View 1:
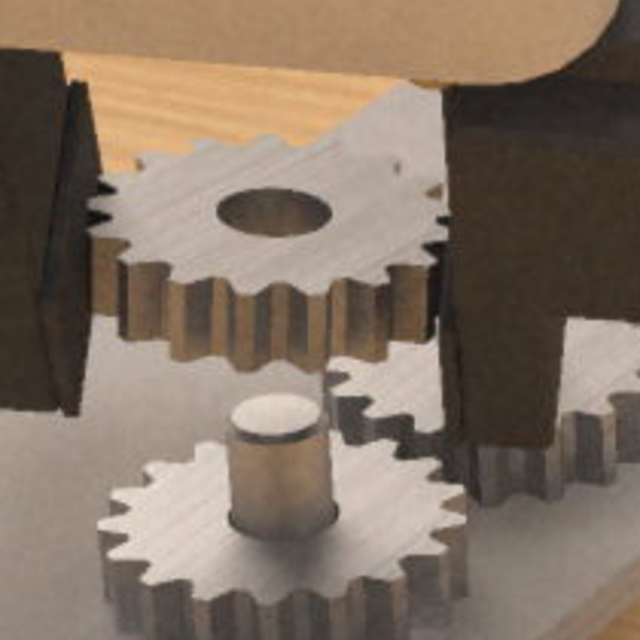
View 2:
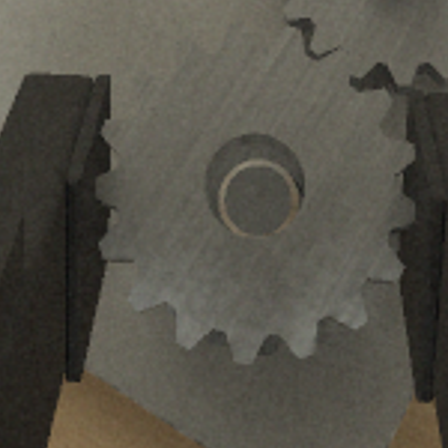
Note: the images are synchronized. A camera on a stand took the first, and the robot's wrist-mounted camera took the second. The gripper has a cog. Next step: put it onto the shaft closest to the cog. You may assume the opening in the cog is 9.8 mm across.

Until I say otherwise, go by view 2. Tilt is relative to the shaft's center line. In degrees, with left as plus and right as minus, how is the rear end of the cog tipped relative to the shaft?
-5°
